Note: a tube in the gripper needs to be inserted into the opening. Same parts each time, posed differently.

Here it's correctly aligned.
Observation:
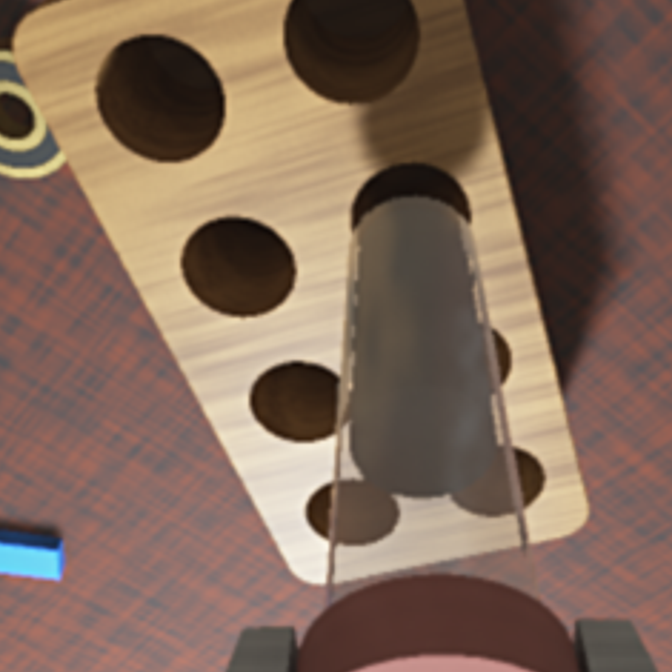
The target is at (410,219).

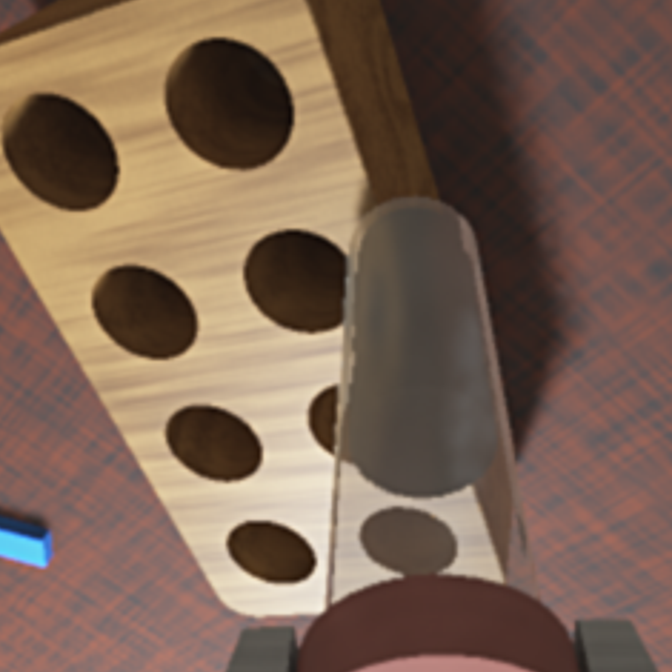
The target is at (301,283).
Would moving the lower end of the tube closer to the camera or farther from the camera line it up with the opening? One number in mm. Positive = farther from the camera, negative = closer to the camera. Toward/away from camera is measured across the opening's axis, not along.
19.7
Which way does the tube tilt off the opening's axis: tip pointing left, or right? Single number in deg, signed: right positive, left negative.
-9
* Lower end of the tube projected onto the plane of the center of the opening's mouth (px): (414,248)
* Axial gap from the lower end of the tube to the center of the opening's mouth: 2.3 mm

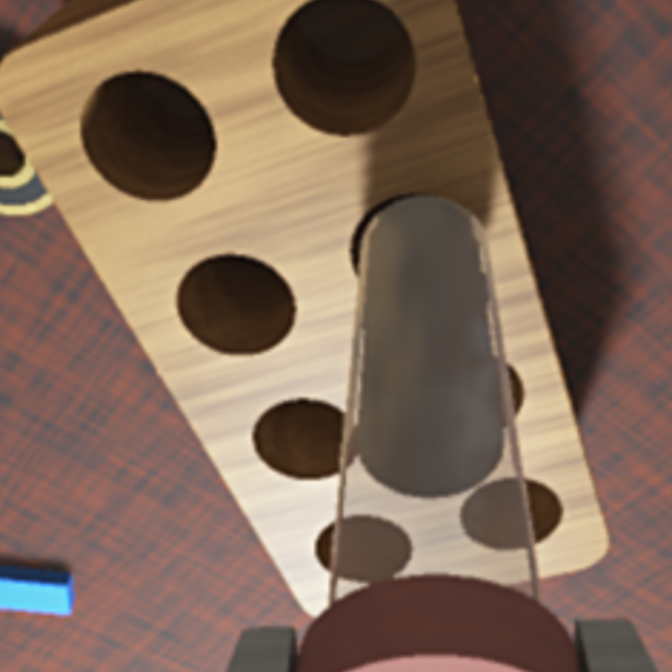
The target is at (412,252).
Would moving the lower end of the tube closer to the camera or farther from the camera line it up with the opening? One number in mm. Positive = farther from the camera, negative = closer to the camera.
1.9
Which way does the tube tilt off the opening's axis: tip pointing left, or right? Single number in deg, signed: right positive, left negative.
1
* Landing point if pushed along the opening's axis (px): (423,243)
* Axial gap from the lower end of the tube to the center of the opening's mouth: 4.2 mm

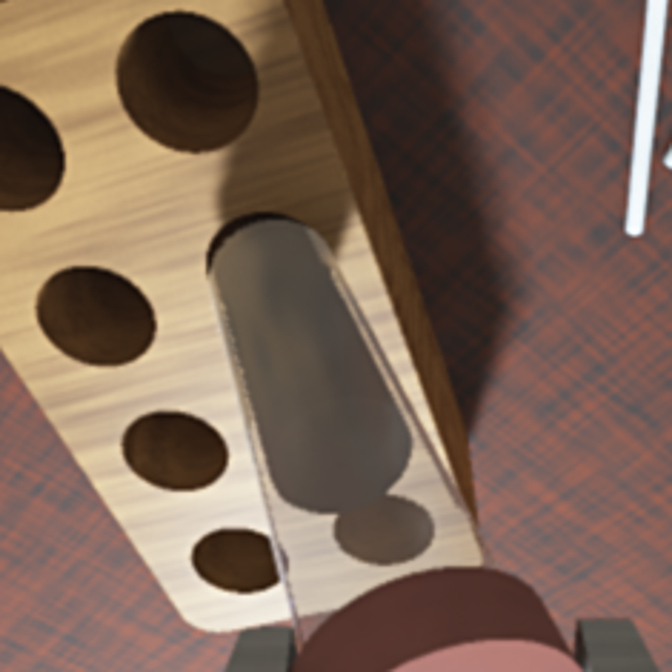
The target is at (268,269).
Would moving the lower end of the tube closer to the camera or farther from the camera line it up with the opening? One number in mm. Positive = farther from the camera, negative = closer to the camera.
1.7
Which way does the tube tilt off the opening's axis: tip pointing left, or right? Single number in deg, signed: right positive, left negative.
-15
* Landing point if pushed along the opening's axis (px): (275,263)
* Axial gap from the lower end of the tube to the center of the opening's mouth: 5.8 mm

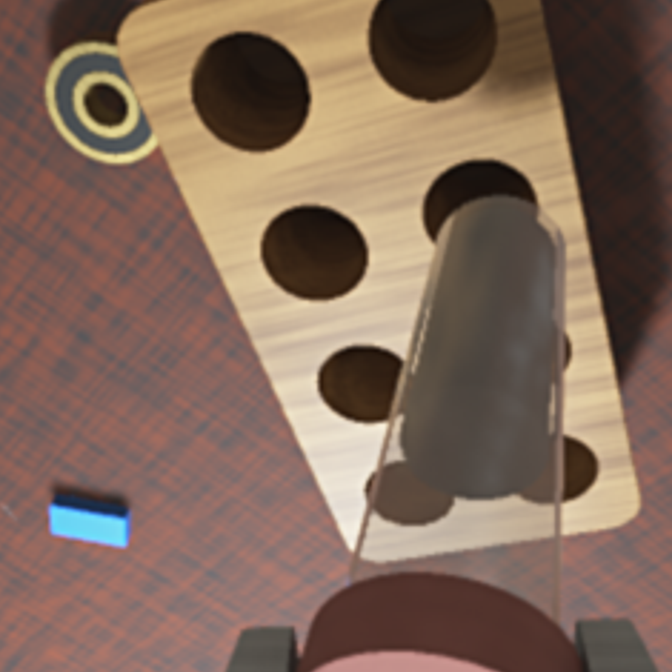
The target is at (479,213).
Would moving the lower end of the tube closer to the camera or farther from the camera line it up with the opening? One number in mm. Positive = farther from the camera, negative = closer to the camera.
3.7
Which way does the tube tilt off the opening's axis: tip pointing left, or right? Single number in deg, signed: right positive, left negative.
6
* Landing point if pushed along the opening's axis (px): (496,197)
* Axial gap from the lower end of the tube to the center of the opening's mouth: 27.5 mm

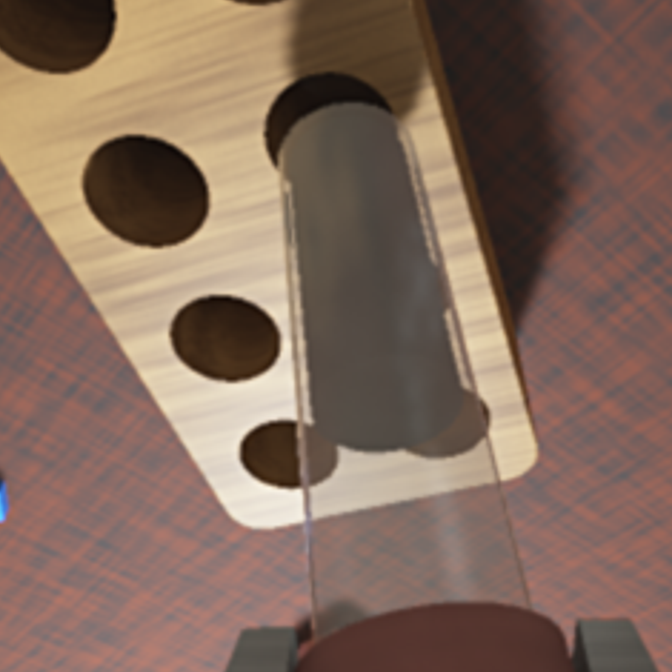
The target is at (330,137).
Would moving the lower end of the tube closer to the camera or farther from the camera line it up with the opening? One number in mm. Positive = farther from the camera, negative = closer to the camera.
0.6
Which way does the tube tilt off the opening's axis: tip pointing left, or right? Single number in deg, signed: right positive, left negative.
-8
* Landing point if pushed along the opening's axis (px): (348,136)
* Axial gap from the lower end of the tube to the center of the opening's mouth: 11.1 mm
